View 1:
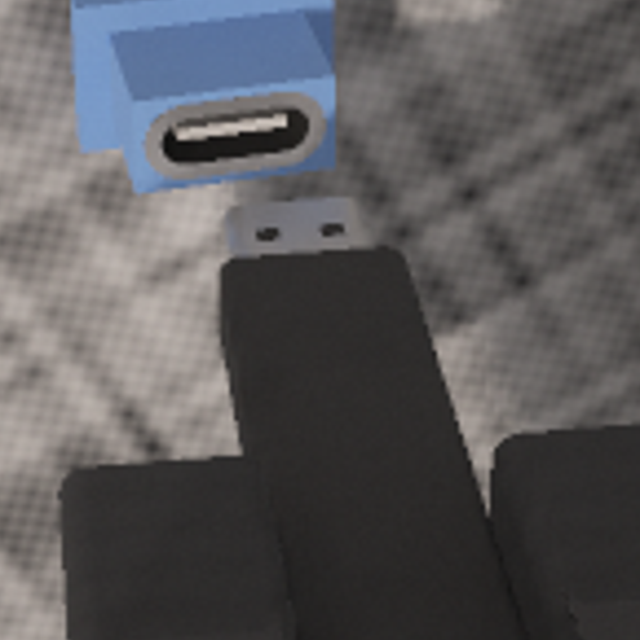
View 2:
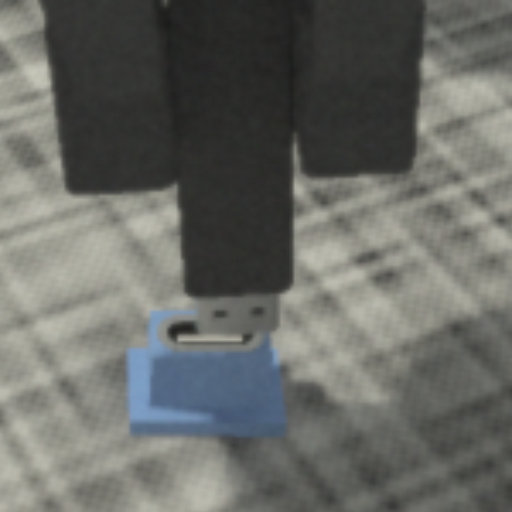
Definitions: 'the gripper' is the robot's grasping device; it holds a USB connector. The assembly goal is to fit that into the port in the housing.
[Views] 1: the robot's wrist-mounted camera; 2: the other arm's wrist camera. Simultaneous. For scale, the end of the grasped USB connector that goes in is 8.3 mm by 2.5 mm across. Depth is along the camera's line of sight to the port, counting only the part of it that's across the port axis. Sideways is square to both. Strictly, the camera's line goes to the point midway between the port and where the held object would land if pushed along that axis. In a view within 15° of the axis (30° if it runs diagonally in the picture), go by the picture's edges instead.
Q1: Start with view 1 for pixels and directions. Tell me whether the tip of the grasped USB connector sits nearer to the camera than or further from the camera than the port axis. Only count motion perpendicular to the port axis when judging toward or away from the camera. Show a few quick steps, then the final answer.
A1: View 1: tip at x=292, y=216, port at x=235, y=135
View 2: tip at x=238, y=326, port at x=210, y=333
Let g be the gap along the axis, d the offset away from view 1's camera, and s the offset to the right in view 1
s ≈ 1.2 mm
In view 1 it looks 5.5 mm out along the axis: 0.58 g + 0.82 d - 0.01 s = 5.5
In view 2 it looks 0.9 mm out along the axis: 0.69 g - 0.65 d + 0.32 s = 0.9
Solving: g = 4.2 mm, d = 3.7 mm
Answer: Further
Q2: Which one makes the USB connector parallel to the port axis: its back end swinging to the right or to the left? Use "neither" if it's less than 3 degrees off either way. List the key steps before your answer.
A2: Tip at x=292, y=216
30 mm back along its center line: x=389, y=605
If it were straight, that would be at x=456, y=599
The difference has a component of 64.6 px to the left
At about 22.05 px/mm, that's 64.6 / 22.05 = 2.9 mm
Its back end leans asin(2.9 / 30) = 6° that way, so its tip points to the right
Answer: Right
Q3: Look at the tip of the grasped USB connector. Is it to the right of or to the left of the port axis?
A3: Right
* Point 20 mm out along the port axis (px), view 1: x=324, y=350
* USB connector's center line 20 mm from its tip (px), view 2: x=233, y=176
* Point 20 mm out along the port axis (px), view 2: x=225, y=188
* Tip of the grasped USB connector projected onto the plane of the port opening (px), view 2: x=235, y=355
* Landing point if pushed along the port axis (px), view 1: x=274, y=174
